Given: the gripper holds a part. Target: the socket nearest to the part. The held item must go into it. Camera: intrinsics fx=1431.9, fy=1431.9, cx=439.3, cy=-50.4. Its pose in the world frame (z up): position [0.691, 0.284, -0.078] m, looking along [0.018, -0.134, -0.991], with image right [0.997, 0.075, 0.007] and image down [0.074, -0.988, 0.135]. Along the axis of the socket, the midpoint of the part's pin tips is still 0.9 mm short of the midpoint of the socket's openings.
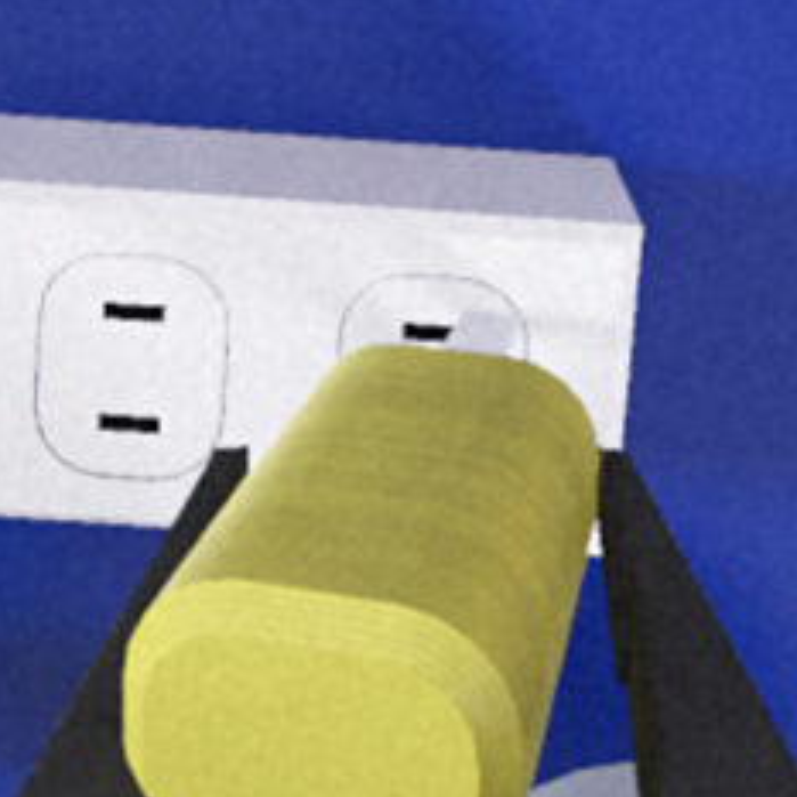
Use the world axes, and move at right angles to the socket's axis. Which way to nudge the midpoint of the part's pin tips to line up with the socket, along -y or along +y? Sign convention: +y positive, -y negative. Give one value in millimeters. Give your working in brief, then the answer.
Move right ≈ -6.8 mm, along [0.99, 0.13, 0.00]
Move farther from the camera ≈ 1.7 mm, along [0.13, -0.99, 0.00]
y: -6.8 × 0.13 + 1.7 × -0.99 = -2.6 mm
Answer: -2.6

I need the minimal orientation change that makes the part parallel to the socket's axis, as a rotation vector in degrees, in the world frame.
[-1, 14, 0]

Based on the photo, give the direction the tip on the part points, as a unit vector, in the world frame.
[0.24, 0.02, -0.97]

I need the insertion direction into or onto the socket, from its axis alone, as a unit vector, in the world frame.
[0.00, 0.00, -1.00]

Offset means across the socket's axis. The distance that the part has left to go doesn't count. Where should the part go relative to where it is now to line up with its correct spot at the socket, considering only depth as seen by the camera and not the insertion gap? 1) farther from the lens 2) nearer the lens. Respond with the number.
1

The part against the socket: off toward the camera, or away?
toward the camera

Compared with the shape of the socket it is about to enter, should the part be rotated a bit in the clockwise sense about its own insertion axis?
Yes

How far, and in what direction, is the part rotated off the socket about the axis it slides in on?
4 degrees counterclockwise

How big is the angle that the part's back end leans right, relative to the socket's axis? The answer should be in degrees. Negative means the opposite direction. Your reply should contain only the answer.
-14

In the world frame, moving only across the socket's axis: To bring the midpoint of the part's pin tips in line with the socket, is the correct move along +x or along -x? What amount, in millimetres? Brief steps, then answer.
Move right ≈ -6.8 mm, along [0.99, 0.13, 0.00]
Move farther from the camera ≈ 1.7 mm, along [0.13, -0.99, 0.00]
x: -6.8 × 0.99 + 1.7 × 0.13 = -6.5 mm
Answer: 6.5 mm -x

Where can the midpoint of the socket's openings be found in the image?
(429, 388)

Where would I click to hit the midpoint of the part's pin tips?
(492, 374)

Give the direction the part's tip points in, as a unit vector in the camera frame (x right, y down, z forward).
[0.23, -0.14, 0.96]

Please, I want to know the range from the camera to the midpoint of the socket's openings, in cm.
16.3 cm

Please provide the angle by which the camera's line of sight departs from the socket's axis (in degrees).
25

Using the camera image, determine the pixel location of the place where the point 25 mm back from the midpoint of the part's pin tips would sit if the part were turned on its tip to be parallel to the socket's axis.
(504, 492)

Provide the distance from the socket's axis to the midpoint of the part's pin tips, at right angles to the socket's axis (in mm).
7.0
